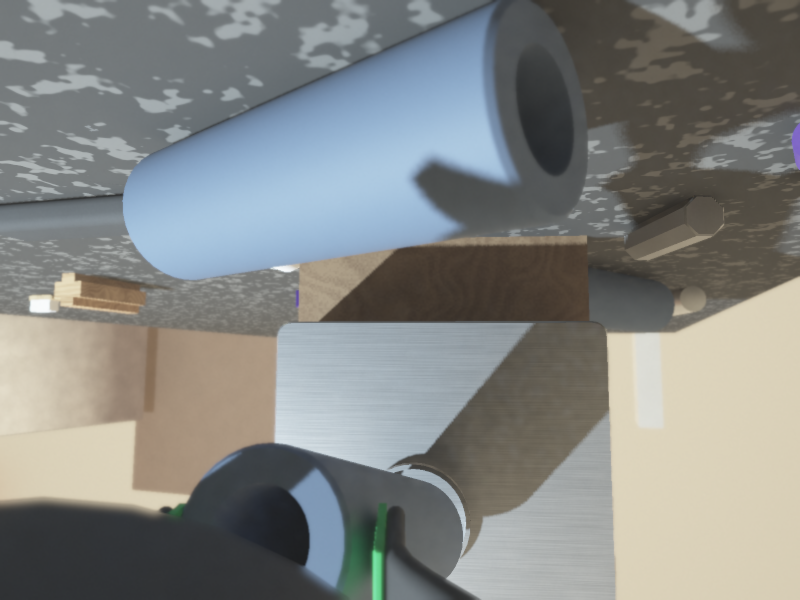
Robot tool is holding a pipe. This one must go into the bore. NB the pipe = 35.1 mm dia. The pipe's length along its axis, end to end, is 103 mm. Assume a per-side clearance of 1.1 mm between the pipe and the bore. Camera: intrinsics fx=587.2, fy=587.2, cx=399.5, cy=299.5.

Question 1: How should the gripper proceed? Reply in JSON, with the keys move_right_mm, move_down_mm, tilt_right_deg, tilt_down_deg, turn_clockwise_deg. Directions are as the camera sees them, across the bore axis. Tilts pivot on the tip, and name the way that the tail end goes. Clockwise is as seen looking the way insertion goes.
{"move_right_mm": -0.2, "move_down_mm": 0.1, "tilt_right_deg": 11, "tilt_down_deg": 14, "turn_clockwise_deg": 0}

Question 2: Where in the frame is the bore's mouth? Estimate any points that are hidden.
(413, 522)

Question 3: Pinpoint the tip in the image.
(411, 534)

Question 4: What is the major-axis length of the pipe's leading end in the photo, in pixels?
113 px

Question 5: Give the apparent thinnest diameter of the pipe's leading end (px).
101 px

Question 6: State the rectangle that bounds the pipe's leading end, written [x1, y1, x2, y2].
[361, 479, 462, 592]

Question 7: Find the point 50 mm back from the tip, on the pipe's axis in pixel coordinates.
(359, 537)

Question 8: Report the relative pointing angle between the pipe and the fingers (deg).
26°

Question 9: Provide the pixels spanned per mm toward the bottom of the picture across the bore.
2.9

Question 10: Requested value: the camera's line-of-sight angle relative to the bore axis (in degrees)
15°

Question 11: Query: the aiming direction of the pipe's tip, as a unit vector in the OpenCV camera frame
[0.28, 0.34, 0.90]

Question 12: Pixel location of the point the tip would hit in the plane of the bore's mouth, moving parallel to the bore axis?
(414, 522)

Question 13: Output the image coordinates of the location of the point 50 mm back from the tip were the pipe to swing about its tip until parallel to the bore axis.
(396, 591)

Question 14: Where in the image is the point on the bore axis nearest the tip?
(410, 534)
